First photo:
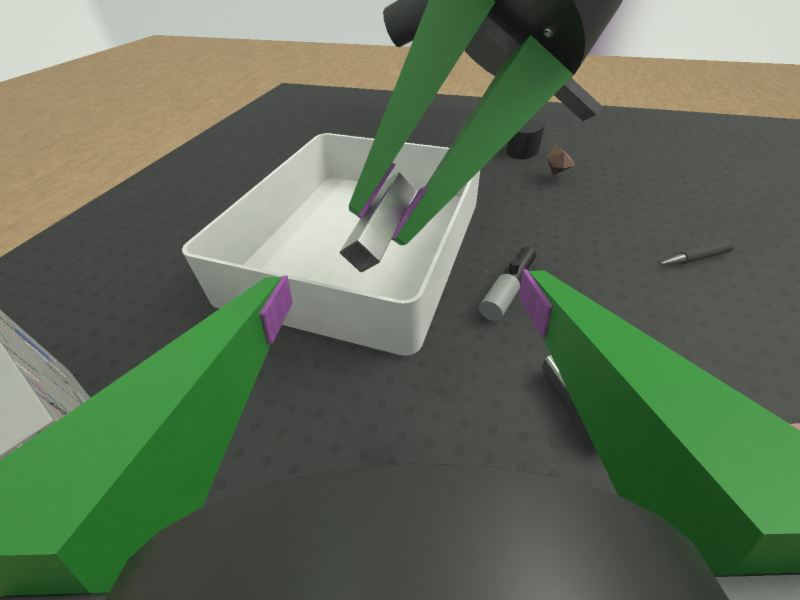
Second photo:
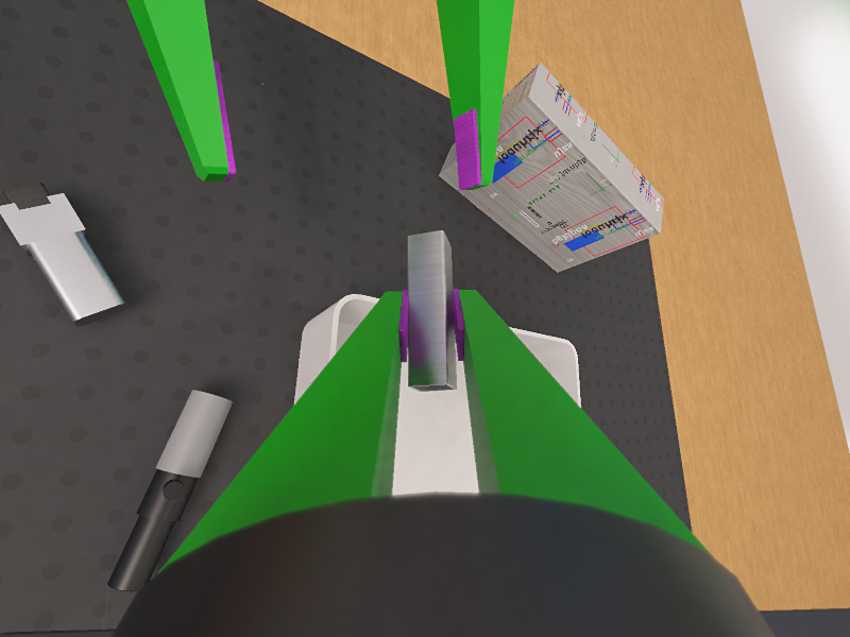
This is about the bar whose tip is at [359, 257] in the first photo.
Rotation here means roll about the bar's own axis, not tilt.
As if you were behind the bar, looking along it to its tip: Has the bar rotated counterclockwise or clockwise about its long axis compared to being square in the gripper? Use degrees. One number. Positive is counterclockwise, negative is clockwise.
+15
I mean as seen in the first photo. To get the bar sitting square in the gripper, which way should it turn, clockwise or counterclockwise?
Counterclockwise
